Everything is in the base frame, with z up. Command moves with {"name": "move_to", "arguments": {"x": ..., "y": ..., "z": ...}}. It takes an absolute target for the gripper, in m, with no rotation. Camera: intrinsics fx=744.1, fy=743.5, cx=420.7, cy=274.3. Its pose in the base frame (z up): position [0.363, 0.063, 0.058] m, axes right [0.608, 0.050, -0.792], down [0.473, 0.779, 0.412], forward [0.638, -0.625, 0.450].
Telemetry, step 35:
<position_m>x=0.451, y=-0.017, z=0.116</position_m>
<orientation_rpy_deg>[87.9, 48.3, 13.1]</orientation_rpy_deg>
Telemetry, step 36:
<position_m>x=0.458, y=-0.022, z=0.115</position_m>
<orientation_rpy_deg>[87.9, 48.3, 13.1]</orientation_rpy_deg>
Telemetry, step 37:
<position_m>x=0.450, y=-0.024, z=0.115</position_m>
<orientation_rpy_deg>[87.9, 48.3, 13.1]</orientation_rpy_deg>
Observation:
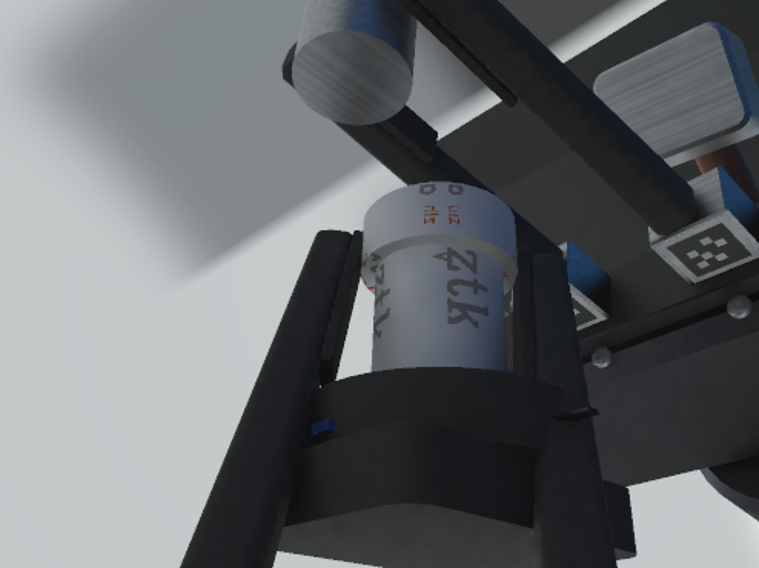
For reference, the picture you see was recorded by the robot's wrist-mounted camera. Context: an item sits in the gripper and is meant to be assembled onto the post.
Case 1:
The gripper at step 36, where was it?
x=0.458, y=-0.022, z=0.115

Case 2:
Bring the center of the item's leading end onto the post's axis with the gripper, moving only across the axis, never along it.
{"name": "move_to", "arguments": {"x": 0.419, "y": -0.023, "z": 0.110}}
